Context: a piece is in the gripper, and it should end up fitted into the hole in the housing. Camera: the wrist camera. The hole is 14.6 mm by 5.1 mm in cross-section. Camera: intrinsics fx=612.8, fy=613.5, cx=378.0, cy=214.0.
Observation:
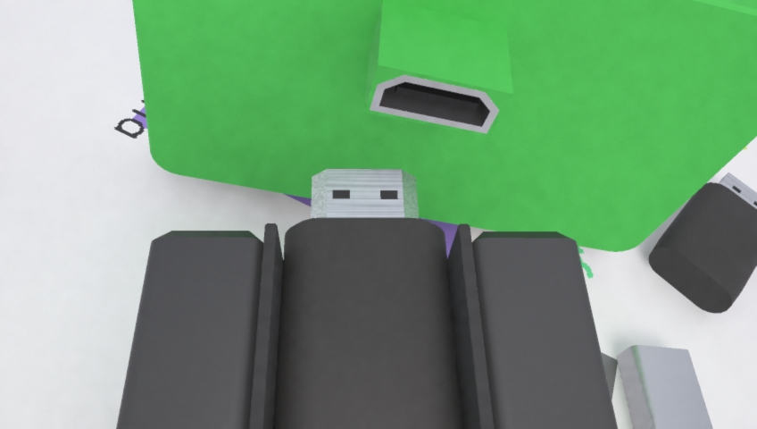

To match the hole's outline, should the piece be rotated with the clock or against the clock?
with

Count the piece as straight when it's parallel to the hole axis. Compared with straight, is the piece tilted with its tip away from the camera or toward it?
It's tilted with its tip toward the camera.

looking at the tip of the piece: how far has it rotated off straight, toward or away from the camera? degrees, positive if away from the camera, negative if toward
-4°

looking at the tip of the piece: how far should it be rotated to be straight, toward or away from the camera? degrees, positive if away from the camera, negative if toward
+4°

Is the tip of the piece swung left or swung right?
It's swung left.

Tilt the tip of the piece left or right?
Right

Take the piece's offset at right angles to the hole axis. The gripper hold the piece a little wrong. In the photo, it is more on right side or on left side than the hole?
Left side

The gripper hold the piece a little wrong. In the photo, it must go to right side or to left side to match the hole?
Right side

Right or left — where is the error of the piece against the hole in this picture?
Left

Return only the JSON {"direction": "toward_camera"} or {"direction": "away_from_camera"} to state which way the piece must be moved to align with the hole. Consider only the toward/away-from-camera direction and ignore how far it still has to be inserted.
{"direction": "toward_camera"}
